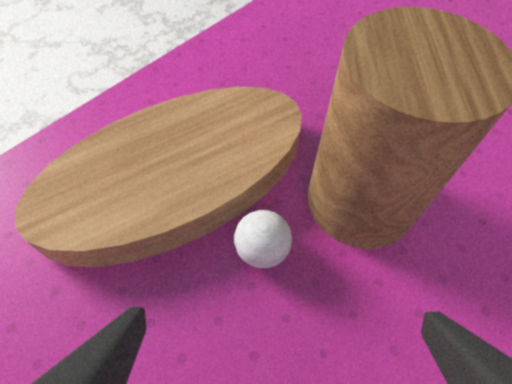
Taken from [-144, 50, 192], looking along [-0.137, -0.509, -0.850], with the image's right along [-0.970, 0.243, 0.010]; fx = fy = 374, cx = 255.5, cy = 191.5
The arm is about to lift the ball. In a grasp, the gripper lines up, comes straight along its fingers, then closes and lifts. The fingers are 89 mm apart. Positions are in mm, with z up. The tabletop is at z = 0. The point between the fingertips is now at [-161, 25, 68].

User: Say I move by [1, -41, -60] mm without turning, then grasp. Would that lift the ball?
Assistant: No

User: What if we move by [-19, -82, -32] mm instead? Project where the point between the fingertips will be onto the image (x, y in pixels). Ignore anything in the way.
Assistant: [270, 166]

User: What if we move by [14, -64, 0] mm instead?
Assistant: [206, 170]

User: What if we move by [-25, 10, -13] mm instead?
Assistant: [359, 341]

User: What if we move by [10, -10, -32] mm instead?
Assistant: [248, 320]

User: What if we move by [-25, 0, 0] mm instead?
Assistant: [357, 301]
